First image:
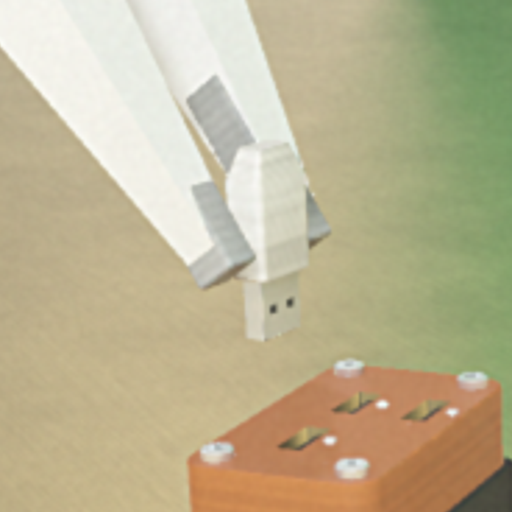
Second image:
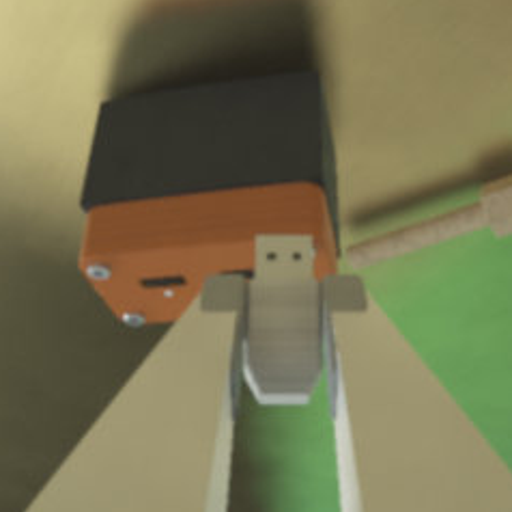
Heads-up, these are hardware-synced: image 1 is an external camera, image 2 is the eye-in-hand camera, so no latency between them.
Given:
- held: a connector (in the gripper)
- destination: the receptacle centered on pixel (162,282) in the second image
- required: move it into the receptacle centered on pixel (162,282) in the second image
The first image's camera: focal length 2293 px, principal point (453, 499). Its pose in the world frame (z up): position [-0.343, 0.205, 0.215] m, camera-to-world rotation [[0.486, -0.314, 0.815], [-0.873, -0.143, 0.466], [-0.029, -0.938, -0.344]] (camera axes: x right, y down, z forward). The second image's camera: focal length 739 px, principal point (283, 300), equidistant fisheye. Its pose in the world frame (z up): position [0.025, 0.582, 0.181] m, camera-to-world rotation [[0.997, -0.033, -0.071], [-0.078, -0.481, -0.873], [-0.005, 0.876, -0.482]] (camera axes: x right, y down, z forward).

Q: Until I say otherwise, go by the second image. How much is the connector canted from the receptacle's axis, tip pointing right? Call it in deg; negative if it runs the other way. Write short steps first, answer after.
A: Tip at (284, 240)
30 mm back along its center line: (283, 367)
If it were straight, that would be at (283, 367)
The difference has a component of 0.3 px right
At about 5.03 px/mm, that's 0.3 / 5.03 = 0.1 mm
Its tail end leans asin(0.1 / 30) = 0° that way
So: 0
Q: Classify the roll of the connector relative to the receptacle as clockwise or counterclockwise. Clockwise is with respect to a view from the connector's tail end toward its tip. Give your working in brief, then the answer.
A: Across its tip, its midline runs from (256, 240) to (311, 240)
Matched to the receptacle, that would run from (257, 242) to (311, 237)
So it's rolled about 10° clockwise
So: Clockwise
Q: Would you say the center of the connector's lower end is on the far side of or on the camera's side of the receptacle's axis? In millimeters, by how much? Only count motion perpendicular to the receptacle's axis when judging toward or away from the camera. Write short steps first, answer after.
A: The second image: tip at (284, 240), receptacle at (162, 282)
The first image: tip at (274, 333), receptacle at (303, 438)
Let g be the gap along the axis, d the offset away from the second image's camera, and s the offset to the right in the second image
s ≈ 28.2 mm
In the second image it looks -11.7 mm out along the axis: 0.87 g + 0.49 d - 0.04 s = -11.7
In the first image it looks 20.7 mm out along the axis: 0.95 g - 0.22 d + 0.23 s = 20.7
Solving: g = 7.1 mm, d = -34.1 mm
So: 34.1 mm to the camera's side
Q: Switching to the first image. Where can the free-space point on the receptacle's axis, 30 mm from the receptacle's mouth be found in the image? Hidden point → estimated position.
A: (294, 273)
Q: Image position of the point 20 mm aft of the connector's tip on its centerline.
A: (268, 232)
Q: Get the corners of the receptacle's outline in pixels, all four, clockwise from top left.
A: (275, 447), (307, 426), (331, 429), (300, 450)
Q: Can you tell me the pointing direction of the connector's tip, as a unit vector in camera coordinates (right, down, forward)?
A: [0.03, 0.94, 0.34]
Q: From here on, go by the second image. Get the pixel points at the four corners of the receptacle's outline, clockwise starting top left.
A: (137, 279), (182, 275), (188, 284), (143, 289)
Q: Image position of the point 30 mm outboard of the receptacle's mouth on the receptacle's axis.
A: (152, 389)
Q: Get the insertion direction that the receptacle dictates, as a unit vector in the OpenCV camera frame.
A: [0.01, -0.88, 0.48]
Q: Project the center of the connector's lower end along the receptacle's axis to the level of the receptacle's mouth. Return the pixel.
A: (284, 213)
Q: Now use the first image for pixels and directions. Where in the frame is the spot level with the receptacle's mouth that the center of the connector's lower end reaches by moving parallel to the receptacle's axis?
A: (276, 368)
